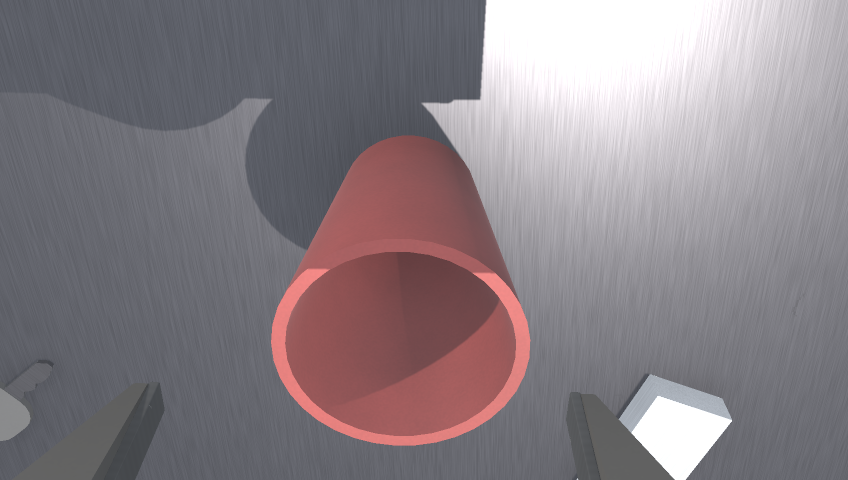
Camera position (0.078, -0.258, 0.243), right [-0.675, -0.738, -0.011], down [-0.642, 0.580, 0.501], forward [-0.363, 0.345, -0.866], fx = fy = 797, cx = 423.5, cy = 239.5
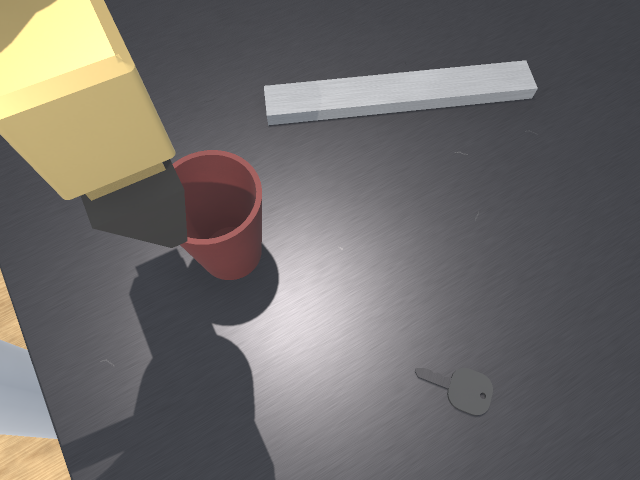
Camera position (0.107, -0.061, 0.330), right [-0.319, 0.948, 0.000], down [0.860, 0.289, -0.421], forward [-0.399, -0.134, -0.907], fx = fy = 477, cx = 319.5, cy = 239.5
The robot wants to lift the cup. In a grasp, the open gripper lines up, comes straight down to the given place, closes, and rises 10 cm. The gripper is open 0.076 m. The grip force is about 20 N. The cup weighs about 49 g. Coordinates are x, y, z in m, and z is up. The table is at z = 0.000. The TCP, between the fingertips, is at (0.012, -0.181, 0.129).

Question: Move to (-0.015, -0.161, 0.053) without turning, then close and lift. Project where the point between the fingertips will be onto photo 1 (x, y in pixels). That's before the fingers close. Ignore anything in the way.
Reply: (402, 312)

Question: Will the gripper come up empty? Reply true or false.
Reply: false

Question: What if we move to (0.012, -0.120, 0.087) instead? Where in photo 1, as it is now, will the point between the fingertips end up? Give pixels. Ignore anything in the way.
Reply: (210, 412)

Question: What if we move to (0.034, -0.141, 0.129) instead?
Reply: (142, 441)

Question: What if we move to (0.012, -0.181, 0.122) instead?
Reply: (367, 377)
